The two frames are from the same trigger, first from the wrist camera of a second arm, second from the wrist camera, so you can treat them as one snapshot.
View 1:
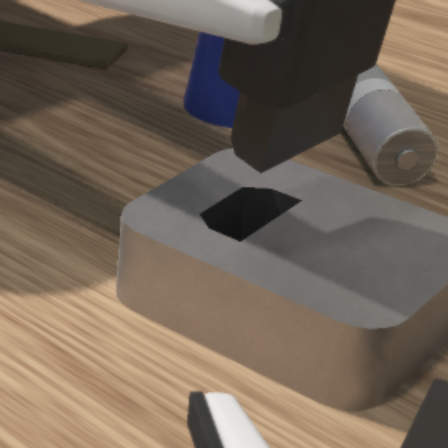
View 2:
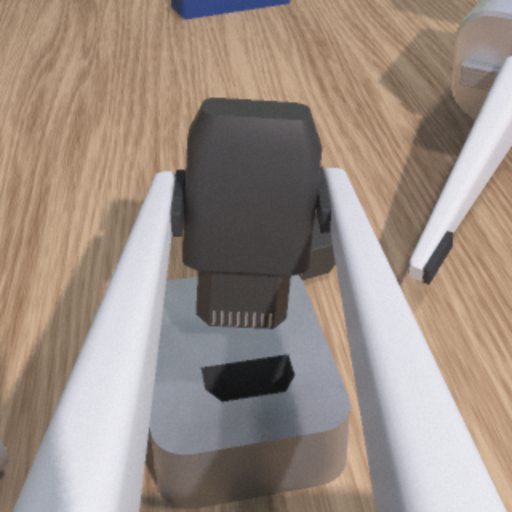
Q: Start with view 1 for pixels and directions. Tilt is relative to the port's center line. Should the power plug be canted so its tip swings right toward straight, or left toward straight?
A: Right
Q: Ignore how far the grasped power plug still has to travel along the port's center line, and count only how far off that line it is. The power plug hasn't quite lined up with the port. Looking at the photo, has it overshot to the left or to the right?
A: It has overshot to the right.
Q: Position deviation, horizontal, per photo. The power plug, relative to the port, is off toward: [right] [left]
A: Right
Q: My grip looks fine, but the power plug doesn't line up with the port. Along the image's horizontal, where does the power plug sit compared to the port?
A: To the right of it.
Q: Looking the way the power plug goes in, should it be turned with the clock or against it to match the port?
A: Against it
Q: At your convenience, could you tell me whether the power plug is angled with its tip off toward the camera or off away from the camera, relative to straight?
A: Away
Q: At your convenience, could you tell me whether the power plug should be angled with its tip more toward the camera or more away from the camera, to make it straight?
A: Toward
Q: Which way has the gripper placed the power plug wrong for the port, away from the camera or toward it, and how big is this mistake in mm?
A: Toward the camera, 1.2 mm.
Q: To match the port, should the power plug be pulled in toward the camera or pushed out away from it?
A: Pushed out
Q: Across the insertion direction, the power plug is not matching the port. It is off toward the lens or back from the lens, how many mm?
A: Toward the lens, 1.2 mm.
